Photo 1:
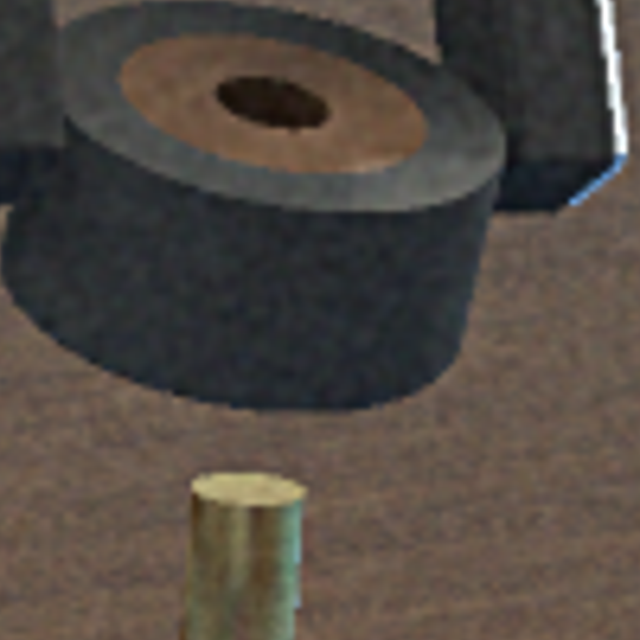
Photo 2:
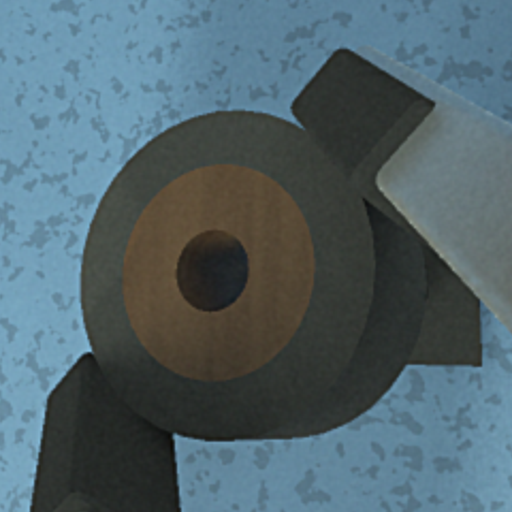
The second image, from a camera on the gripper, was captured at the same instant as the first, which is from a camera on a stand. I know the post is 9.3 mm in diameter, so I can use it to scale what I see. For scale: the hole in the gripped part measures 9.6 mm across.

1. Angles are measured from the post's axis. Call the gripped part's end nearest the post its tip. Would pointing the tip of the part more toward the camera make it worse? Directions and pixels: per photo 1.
No
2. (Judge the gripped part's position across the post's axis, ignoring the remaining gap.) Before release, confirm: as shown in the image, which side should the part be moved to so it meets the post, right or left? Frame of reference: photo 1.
Right
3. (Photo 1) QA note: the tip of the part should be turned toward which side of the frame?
Right
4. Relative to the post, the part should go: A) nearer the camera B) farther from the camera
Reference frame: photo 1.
B
